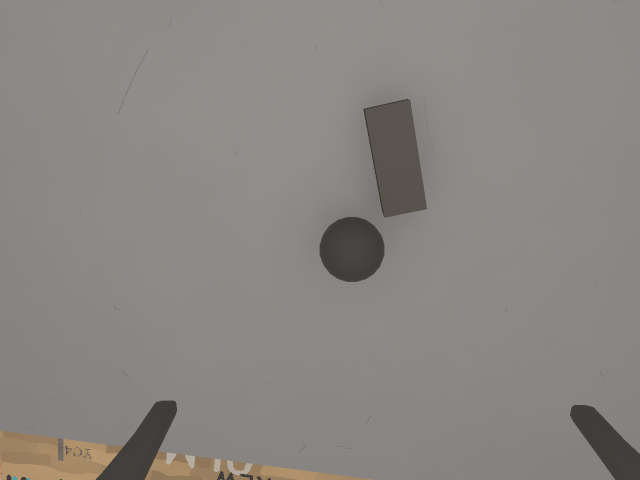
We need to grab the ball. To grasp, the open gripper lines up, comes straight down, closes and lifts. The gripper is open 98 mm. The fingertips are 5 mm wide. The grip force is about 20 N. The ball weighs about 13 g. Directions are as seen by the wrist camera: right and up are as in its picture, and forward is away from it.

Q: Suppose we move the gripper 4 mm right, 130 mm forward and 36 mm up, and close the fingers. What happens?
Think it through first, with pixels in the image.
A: Open fingertips: [259, 252] and [446, 252]
Their height above the table: 21 mm
Way in: clear.
The fingers overlap it by 14 mm from their tips.
Width at the pads: 32 mm
Once gripped, the pads press on it about 10° from head-on.
Weight: about 13 g
Center of mass: [351, 249], 1 mm horizontally from the middle of where it's gripped
The pads can hold that.
Answer: It's held firmly, and lifts cleanly.
